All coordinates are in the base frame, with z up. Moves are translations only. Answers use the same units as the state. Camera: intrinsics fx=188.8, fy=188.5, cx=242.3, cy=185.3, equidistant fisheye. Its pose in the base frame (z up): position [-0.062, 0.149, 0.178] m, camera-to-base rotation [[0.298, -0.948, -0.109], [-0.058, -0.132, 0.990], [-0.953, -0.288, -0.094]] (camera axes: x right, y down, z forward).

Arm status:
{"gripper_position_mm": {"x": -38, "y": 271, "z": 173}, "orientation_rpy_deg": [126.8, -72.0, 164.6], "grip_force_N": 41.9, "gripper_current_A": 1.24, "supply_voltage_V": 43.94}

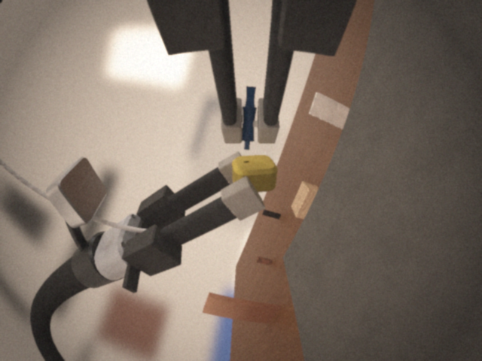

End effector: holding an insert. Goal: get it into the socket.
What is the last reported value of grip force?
41.9 N

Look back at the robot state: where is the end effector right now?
{"x": -38, "y": 271, "z": 173}
